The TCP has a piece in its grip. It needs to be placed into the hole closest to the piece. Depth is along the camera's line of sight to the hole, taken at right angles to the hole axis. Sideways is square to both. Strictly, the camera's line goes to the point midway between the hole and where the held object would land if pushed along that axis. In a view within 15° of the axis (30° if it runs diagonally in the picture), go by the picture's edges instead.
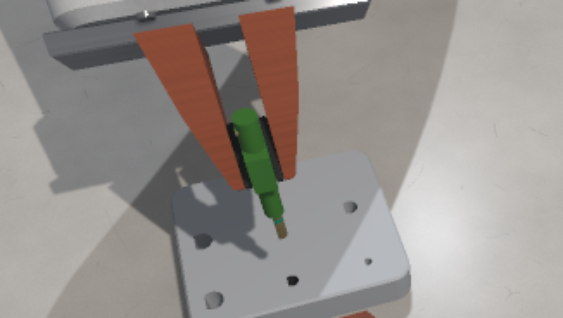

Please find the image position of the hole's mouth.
[291, 280]

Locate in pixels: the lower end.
[281, 234]

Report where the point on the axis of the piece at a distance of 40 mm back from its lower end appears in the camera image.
[252, 142]

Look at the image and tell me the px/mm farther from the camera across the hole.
2.2

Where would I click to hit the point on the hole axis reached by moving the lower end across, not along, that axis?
[277, 236]

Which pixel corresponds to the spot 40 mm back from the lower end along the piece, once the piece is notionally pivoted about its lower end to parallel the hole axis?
[252, 142]

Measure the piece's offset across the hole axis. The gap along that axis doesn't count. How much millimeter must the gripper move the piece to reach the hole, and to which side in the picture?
1.5 mm to the left

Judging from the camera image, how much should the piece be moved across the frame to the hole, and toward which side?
1.5 mm toward the left

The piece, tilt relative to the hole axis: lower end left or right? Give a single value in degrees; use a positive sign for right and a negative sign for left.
0

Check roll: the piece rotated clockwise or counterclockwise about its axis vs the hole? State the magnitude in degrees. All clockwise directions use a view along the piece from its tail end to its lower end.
Hard to tell from this view: probably between 34 degrees clockwise and 12 degrees counterclockwise. A closer look or another angle would help.
